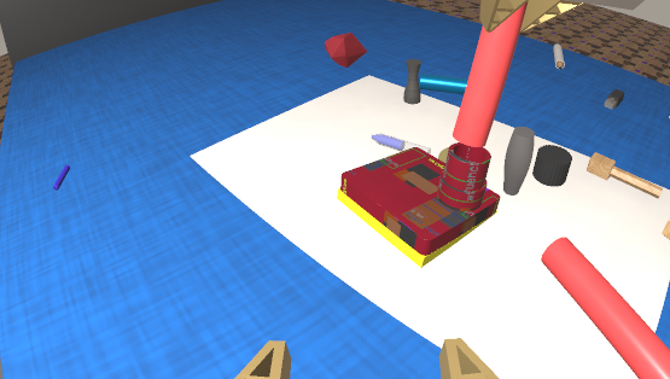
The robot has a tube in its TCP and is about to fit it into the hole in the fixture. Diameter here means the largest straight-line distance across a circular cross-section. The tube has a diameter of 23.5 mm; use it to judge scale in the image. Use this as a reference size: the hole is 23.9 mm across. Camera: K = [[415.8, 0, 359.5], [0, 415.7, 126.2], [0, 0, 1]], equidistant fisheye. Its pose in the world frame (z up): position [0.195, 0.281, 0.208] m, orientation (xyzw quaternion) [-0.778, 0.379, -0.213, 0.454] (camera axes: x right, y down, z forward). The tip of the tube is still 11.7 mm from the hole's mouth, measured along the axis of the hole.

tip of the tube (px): (469, 139)
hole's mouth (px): (469, 152)
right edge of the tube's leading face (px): (485, 144)
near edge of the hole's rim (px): (468, 160)
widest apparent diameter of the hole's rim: 34 px
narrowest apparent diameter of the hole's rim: 16 px
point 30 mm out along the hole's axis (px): (478, 112)
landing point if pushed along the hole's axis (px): (465, 154)
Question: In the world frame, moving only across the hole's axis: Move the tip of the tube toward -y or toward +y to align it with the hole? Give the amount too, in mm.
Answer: 1 mm -y
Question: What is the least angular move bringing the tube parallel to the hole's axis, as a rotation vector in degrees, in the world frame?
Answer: [-4, -6, 0]
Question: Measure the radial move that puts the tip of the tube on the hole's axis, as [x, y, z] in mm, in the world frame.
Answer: [4.9, -0.9, -0.5]
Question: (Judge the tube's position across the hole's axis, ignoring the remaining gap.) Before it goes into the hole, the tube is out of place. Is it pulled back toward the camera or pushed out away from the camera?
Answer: Pulled back
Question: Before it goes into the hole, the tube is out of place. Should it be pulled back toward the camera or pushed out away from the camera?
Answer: Pushed out
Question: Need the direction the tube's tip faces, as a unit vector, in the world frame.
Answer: [-0.21, 0.09, -0.97]
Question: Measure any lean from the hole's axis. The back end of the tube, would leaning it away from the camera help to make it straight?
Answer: No
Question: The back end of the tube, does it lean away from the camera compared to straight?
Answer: Yes
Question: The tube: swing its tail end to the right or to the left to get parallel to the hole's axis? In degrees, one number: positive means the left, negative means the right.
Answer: 6
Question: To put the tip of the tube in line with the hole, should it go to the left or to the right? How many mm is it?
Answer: 2 mm right
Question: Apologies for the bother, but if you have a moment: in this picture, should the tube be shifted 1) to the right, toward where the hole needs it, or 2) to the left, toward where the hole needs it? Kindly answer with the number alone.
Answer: 1
